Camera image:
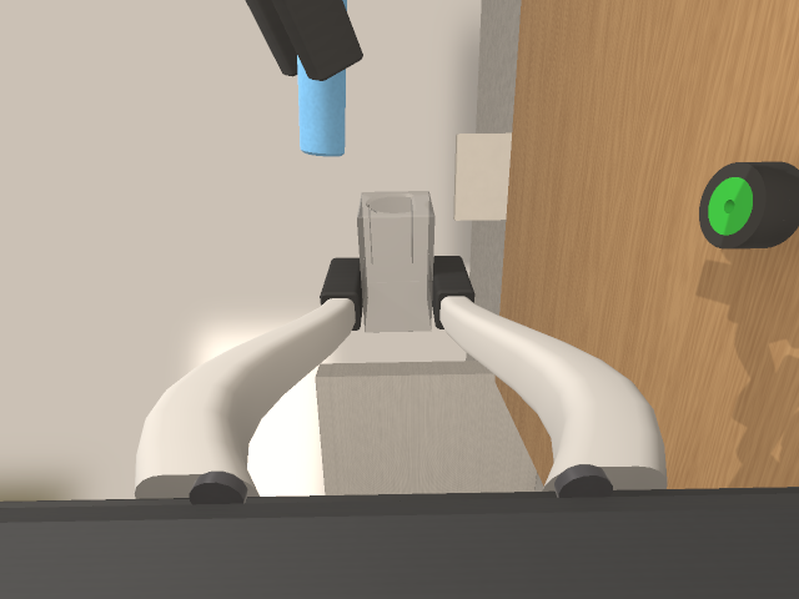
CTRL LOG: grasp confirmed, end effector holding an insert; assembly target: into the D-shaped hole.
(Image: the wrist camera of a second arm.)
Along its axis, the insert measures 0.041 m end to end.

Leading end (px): (325, 152)
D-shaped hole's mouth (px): (395, 202)
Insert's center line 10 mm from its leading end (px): (324, 105)
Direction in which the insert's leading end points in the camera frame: [-0.07, 0.88, 0.46]
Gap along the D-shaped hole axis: 10 mm
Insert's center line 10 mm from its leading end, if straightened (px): (320, 105)
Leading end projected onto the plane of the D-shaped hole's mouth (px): (329, 195)
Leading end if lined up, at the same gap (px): (394, 158)

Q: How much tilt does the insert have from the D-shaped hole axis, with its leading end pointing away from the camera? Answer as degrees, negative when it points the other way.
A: -5

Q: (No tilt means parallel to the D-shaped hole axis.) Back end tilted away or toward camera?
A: away

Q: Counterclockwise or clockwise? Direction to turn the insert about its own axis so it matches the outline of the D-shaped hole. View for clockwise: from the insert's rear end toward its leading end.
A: Clockwise

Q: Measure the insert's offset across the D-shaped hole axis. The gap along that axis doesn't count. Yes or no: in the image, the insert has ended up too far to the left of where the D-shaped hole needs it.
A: Yes

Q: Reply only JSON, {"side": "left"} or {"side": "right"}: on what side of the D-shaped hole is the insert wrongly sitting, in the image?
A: {"side": "left"}

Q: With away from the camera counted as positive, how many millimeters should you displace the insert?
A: -8 mm

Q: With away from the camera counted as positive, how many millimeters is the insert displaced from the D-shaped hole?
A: 8 mm
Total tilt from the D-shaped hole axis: 7°
